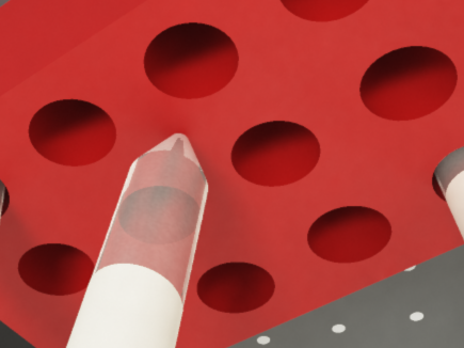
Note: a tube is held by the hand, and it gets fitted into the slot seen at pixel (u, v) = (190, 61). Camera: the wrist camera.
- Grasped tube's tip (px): [179, 141]
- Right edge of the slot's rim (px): [238, 57]
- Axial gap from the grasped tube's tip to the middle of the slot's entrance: 0.6 mm
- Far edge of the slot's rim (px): [194, 98]
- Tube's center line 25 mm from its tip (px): [157, 220]
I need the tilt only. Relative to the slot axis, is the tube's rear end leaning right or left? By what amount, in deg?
12 deg left
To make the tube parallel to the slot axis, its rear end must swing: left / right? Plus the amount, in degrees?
12 deg right
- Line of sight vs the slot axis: 36 deg
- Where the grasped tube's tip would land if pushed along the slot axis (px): [179, 139]
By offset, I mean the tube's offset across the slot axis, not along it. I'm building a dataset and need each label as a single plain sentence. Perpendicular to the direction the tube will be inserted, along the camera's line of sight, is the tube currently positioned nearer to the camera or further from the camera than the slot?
It is positioned further from the camera.
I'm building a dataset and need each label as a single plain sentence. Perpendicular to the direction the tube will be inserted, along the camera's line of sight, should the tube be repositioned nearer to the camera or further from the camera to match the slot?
It should be repositioned nearer to the camera.
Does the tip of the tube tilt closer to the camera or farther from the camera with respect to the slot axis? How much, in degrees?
6 deg farther
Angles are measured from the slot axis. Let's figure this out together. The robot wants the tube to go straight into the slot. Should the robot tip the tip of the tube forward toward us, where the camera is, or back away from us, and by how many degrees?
Forward toward us, 6 degrees.
